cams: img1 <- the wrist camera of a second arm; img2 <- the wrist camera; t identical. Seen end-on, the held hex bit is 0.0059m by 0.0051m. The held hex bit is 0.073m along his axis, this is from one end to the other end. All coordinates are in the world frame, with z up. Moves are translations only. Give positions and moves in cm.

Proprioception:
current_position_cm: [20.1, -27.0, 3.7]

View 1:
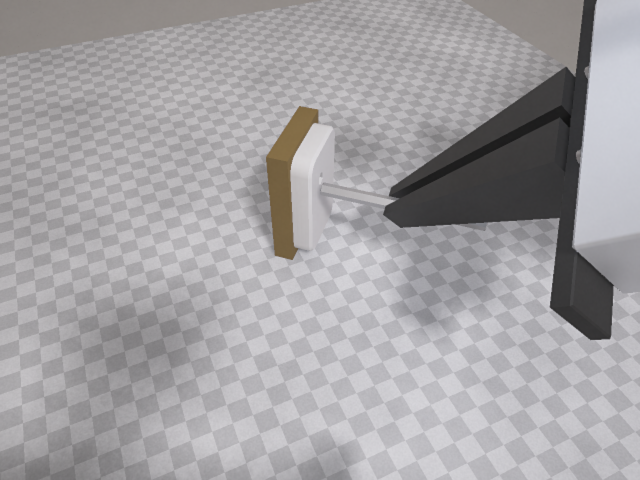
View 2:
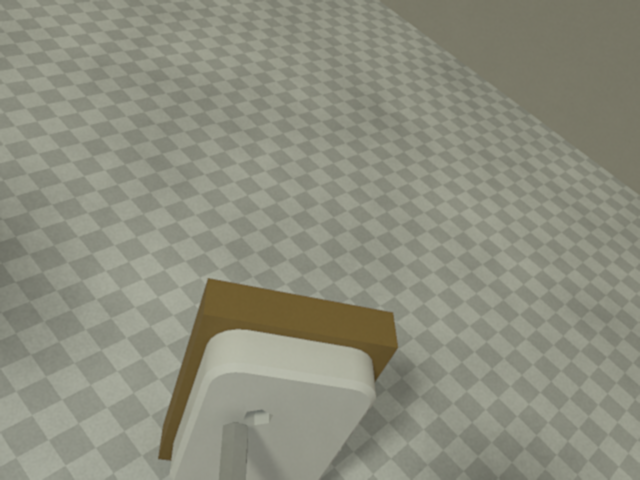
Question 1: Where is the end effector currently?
[20.1, -27.0, 3.7]
